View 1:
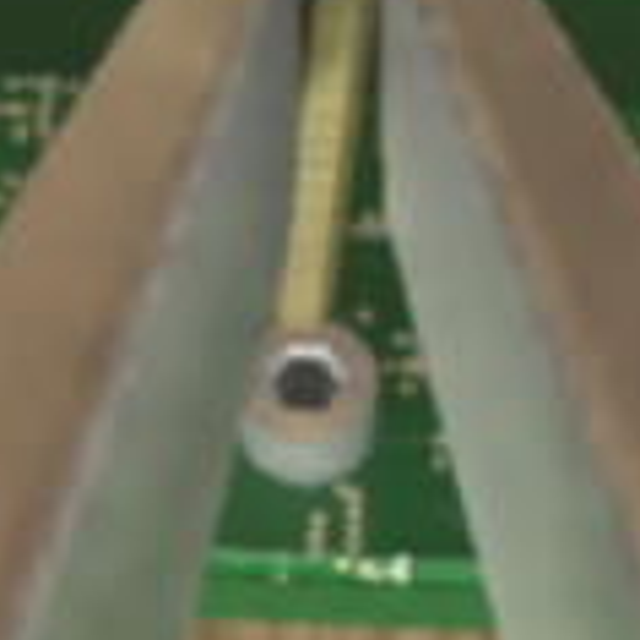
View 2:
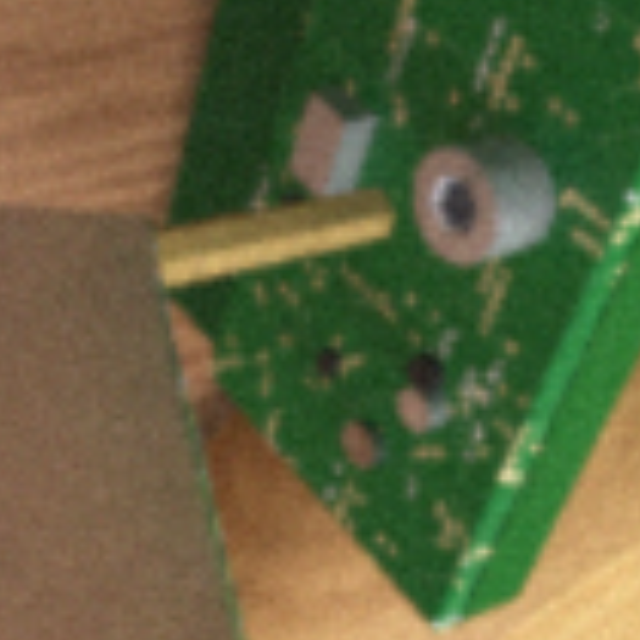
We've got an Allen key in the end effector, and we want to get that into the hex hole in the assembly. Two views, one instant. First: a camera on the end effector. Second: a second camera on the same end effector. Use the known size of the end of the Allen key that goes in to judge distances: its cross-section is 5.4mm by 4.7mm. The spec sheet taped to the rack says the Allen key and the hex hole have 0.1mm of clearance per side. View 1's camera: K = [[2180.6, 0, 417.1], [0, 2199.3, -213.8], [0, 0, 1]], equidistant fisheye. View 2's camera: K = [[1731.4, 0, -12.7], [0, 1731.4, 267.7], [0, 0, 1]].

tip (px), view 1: (298, 303)
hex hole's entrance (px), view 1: (305, 379)
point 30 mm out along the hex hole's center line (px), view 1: (298, 178)
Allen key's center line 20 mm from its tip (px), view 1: (314, 166)
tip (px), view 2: (377, 211)
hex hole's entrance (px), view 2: (454, 206)
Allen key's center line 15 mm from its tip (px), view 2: (259, 236)
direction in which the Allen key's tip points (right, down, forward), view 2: [0.86, -0.18, 0.49]
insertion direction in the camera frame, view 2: [0.87, -0.24, 0.44]
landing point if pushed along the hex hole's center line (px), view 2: (433, 195)
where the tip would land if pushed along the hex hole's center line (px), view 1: (299, 348)
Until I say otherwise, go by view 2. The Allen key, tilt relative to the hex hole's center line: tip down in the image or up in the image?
down
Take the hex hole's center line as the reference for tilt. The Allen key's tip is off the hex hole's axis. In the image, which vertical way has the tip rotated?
Down
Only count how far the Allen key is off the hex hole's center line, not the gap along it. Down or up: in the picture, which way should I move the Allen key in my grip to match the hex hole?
down
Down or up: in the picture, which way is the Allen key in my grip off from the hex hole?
up
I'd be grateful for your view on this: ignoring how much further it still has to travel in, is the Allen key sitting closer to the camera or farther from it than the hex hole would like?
farther
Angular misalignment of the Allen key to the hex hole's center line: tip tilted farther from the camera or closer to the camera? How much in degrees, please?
3° farther
